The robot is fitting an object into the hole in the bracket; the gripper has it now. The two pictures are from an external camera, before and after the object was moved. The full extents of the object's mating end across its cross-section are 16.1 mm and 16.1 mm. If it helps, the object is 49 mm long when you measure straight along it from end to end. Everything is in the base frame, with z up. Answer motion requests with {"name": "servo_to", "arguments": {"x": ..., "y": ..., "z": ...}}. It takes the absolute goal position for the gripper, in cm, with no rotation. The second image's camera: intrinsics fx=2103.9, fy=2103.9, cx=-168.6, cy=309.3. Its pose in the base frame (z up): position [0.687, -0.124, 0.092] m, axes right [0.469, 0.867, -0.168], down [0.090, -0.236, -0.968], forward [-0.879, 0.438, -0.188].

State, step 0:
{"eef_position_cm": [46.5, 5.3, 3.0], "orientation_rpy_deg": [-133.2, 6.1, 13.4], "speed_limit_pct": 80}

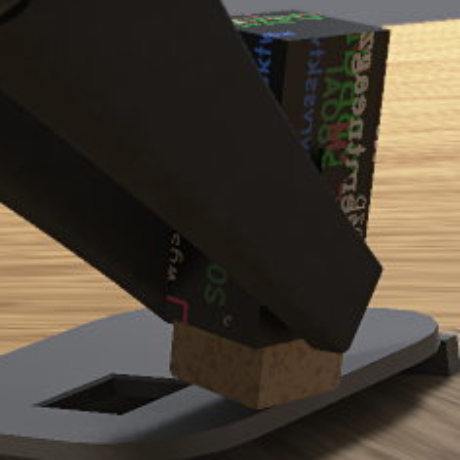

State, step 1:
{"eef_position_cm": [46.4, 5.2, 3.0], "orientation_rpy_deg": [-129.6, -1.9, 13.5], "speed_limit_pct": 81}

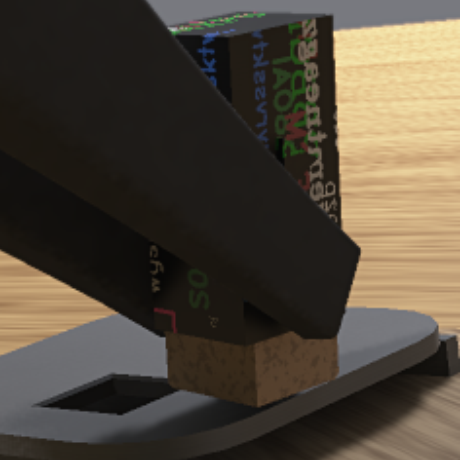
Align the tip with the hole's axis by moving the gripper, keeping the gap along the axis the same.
{"name": "servo_to", "arguments": {"x": 44.1, "y": 4.5, "z": 3.0}}

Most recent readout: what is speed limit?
81%

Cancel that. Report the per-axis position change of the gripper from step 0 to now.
[-0.1, -0.1, 0.0]
